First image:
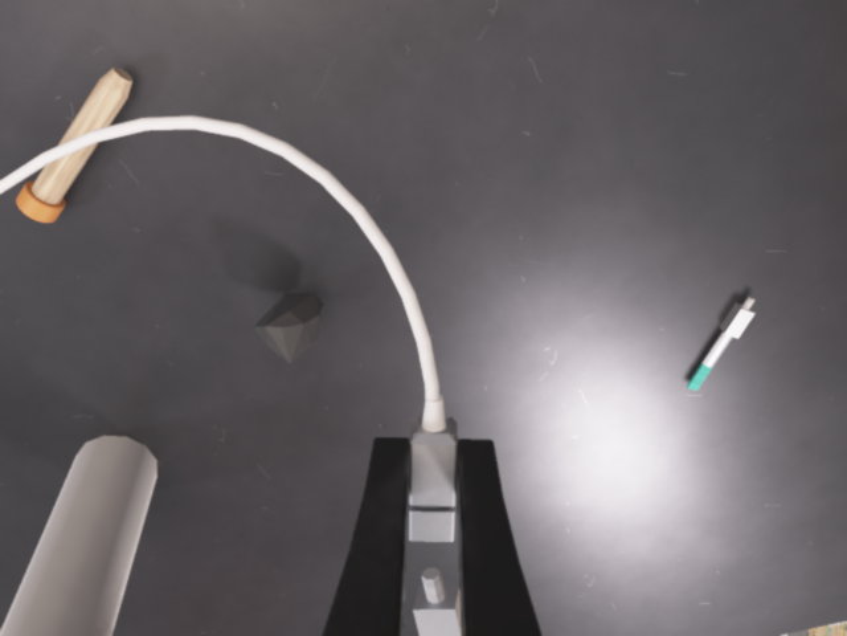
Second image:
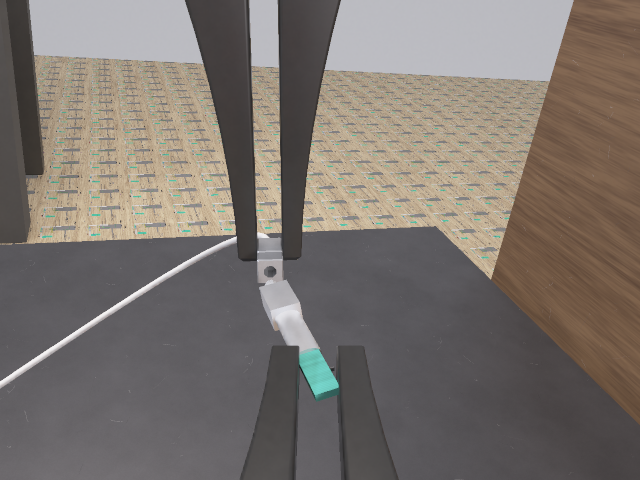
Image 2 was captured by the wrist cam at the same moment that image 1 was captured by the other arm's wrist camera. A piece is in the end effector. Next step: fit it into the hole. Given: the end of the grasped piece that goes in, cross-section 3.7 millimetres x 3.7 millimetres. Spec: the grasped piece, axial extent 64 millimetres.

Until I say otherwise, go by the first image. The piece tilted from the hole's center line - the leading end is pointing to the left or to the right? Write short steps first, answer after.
Leading end at [430, 573]
10 mm back along its center line: [439, 610]
If it were straight, that would be at [429, 611]
The difference has a component of 9.5 px to the right
At about 4.69 px/mm, that's 9.5 / 4.69 = 2.0 mm
Its tail end leans asin(2.0 / 10) = 12° that way, so its leading end points to the left
So: left
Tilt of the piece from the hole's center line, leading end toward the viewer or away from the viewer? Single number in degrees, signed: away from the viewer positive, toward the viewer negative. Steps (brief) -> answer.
Leading end at [430, 573]
10 mm back along its center line: [439, 610]
If it were straight, that would be at [429, 611]
The difference has a component of 0.4 px away from the viewer
At about 3.42 px/mm, that's 0.4 / 3.42 = 0.1 mm
Its tail end leans asin(0.1 / 10) = 1° that way, so its leading end points toward the viewer
So: -1
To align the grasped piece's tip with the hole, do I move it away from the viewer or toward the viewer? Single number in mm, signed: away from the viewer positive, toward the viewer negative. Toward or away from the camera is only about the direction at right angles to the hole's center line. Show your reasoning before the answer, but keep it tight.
The first image: leading end at [430, 573], hole at [431, 528]
The second image: leading end at [270, 285], hole at [270, 271]
Let g be the gap along the axis, d the offset away from the first image's camera, and s the offset to the right in the first image
s ≈ 0.1 mm
In the first image it looks 9.1 mm out along the axis: 0.79 g - 0.61 d = 9.1
In the second image it looks 4.3 mm out along the axis: 0.39 g + 0.92 d - 0.02 s = 4.3
Solving: g = 11.4 mm, d = -0.2 mm
So: 0.2
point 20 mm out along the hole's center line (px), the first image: [429, 605]
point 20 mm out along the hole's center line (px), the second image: [270, 296]
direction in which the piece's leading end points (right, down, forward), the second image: [-0.28, -0.32, 0.90]
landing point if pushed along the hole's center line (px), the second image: [270, 271]
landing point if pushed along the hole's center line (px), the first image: [431, 528]
